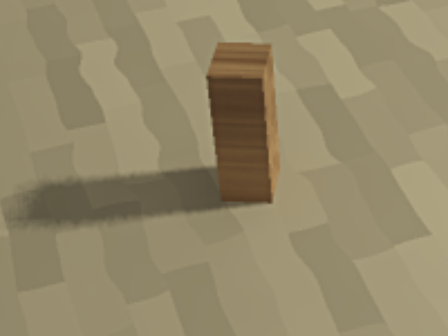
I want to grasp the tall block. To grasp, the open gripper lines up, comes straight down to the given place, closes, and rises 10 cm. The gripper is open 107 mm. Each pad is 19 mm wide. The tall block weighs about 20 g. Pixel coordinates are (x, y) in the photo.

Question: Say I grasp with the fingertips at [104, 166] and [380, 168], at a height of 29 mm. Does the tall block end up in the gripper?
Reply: No
